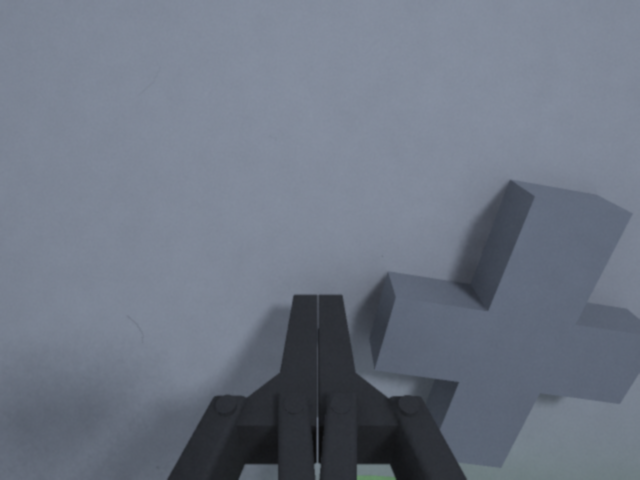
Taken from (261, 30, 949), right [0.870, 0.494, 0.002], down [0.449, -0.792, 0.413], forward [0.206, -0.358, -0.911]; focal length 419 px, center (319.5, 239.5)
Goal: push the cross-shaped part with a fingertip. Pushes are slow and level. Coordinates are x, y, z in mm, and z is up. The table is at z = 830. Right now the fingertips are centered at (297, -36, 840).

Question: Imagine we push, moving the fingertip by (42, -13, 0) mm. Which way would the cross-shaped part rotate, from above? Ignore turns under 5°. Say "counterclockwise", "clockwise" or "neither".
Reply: counterclockwise

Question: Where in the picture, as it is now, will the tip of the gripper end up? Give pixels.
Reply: (405, 393)

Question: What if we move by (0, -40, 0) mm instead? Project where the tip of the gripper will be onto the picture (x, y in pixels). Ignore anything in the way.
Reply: (261, 398)

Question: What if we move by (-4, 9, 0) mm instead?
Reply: (321, 287)
